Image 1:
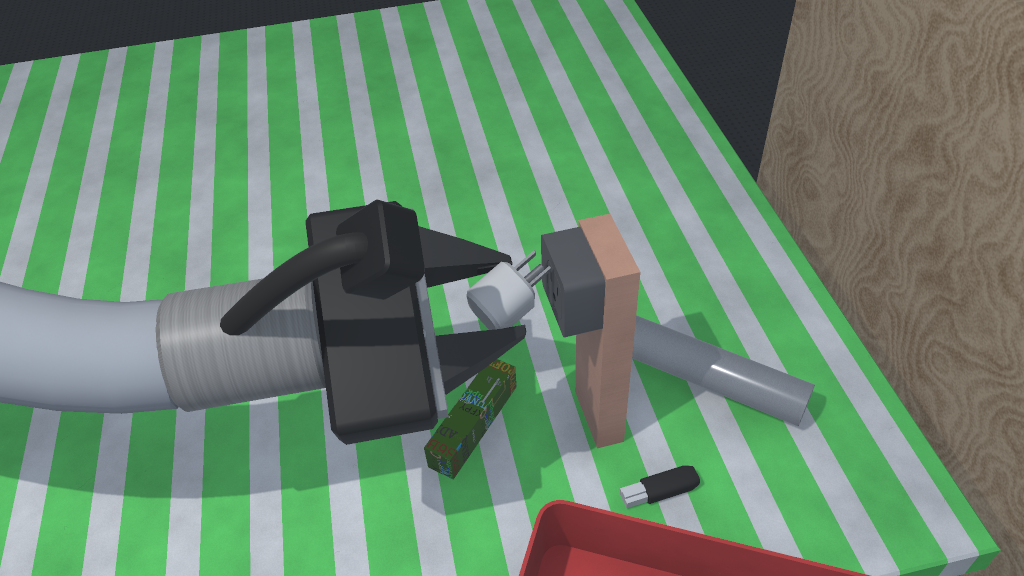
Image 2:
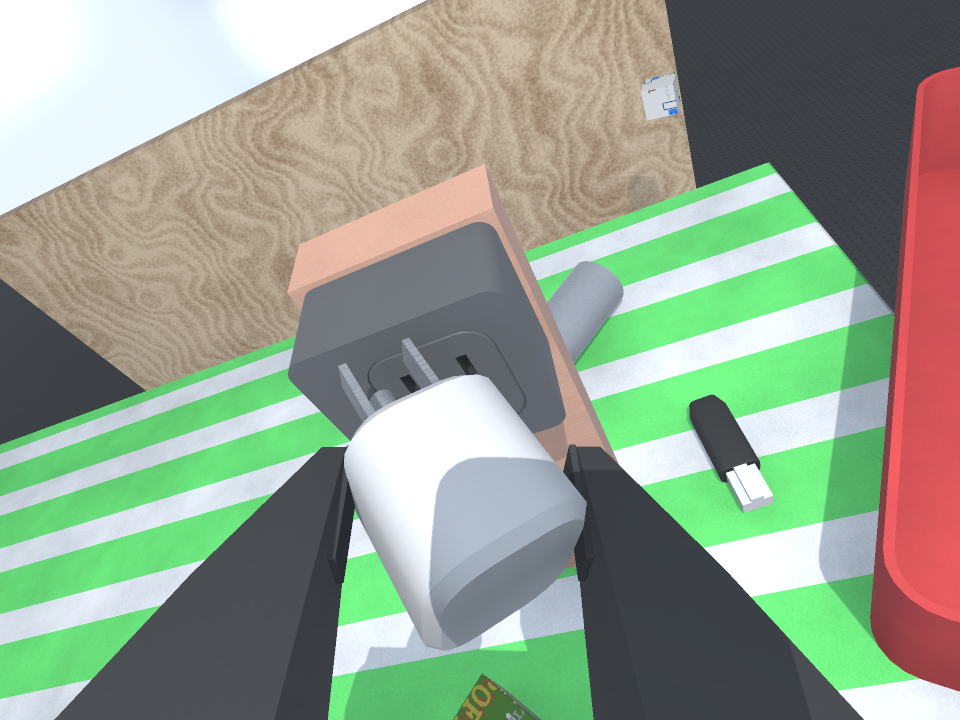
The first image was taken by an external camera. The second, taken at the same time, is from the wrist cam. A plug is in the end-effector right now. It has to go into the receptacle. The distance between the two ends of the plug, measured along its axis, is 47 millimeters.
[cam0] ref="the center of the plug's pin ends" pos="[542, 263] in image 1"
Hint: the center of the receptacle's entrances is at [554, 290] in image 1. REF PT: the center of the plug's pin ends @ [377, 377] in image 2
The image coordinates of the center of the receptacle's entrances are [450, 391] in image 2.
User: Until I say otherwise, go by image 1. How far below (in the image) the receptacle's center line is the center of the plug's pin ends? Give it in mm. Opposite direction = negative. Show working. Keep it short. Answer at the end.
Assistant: Tip at [542, 263], receptacle at [554, 290]
Gap along the axis ≈ 4.1 mm
Pushed straight in, it lands at [549, 261]
Its miss has a component of 28.6 px toward the top of the picture
Scale that way ≈ 1.73 px/mm
Offset = 28.6 / 1.73 = 16.5 mm
Final answer: -16.5

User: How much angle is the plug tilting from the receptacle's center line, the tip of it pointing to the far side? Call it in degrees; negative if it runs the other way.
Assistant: 4

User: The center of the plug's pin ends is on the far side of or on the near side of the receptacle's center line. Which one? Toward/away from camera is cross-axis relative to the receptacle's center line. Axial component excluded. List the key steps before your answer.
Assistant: Image 1: tip at [542, 263], receptacle at [554, 290]
Image 2: tip at [377, 377], receptacle at [450, 391]
Let g be the gap along the axis, d the offset away from image 1's camera, and s the offset downward in image 1
s ≈ -16.5 mm
In image 1 it looks 3.1 mm out along the axis: 0.98 g + 0.19 d = 3.1
In image 2 it looks -3.5 mm out along the axis: 0.74 g + 0.63 d + 0.23 s = -3.5
Solving: g = 4.0 mm, d = -4.2 mm
Final answer: Near side

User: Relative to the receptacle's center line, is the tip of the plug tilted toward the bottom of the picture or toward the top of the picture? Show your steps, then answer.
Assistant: Tip at [542, 263]
30 mm back along its center line: [503, 296]
If it were straight, that would be at [492, 274]
The difference has a component of 24.6 px toward the bottom of the picture
At about 1.76 px/mm, that's 24.6 / 1.76 = 14.0 mm
Its tail end leans asin(14.0 / 30) = 28° that way, so its tip points toward the top of the picture
Final answer: Up

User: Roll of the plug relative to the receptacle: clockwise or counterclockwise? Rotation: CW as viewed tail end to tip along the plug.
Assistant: Clockwise

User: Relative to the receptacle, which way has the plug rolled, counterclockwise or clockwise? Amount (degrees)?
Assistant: 24 degrees clockwise

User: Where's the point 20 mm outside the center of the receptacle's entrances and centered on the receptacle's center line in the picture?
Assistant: [521, 297]

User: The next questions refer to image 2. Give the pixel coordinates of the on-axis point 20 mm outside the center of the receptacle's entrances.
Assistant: [454, 470]

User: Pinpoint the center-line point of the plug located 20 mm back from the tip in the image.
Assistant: [426, 455]

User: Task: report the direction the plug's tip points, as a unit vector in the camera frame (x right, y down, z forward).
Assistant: [-0.53, -0.66, 0.53]

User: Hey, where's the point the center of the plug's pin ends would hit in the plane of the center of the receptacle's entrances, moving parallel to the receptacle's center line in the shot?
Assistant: [378, 363]

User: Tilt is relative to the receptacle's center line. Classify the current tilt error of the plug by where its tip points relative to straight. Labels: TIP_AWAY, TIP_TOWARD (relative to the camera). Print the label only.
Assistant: TIP_TOWARD

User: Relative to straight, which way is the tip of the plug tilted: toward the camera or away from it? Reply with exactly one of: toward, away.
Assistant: toward
